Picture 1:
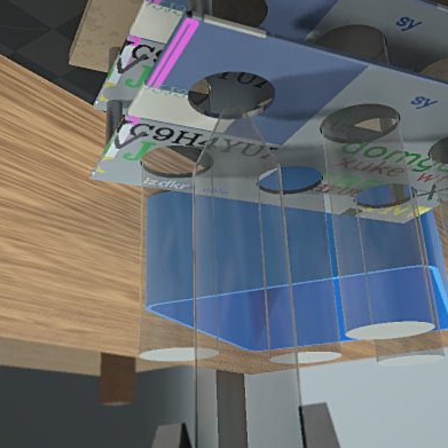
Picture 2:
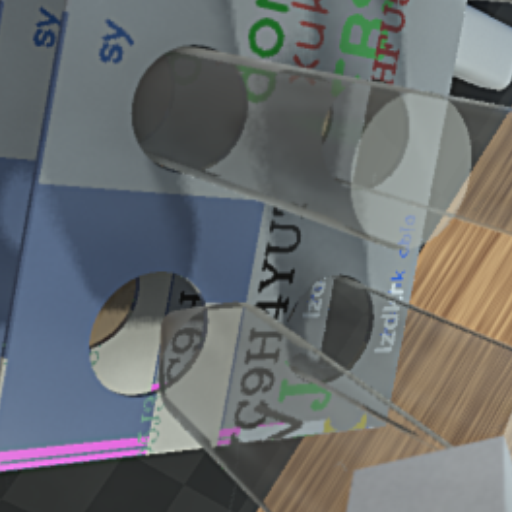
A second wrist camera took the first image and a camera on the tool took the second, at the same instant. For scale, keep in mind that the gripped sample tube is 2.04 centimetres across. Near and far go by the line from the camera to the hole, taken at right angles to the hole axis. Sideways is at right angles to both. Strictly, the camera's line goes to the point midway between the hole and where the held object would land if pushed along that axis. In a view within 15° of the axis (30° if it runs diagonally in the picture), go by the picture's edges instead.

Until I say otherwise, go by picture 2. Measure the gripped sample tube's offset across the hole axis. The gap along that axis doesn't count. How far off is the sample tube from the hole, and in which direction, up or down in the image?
3.3 mm up
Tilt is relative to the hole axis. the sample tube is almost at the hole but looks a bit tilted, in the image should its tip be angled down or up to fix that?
its tip should be angled down.
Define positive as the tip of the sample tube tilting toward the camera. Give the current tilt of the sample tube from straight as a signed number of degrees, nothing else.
-4
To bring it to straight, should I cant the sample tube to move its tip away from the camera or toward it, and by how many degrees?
Tip toward the camera, 4°
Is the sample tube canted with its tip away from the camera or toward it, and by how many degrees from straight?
Tip away from the camera, 4°
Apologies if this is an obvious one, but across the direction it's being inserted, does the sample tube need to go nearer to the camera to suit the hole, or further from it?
nearer
